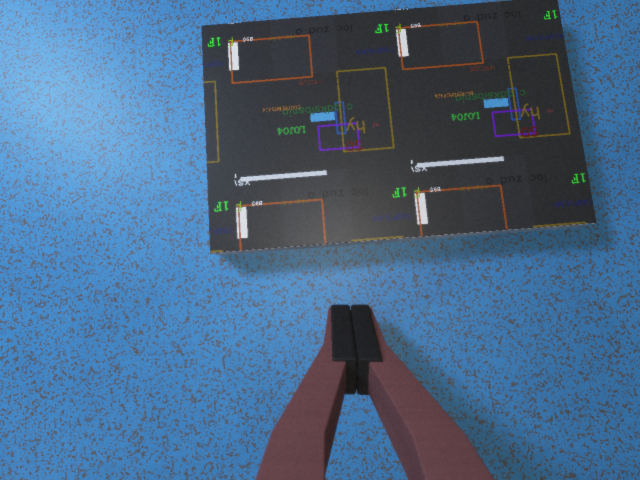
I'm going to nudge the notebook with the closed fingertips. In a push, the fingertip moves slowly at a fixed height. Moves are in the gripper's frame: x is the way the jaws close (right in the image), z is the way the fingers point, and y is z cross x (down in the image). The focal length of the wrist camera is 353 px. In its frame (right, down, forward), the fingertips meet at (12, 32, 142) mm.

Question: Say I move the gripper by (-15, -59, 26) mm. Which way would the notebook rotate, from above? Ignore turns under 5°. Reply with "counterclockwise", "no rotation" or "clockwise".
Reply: clockwise

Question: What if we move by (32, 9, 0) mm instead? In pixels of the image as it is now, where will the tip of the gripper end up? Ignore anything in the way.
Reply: (426, 338)

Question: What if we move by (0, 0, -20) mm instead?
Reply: (353, 347)

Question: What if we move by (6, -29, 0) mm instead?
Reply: (367, 250)

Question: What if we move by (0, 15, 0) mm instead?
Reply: (348, 352)

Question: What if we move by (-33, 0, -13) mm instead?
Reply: (263, 335)
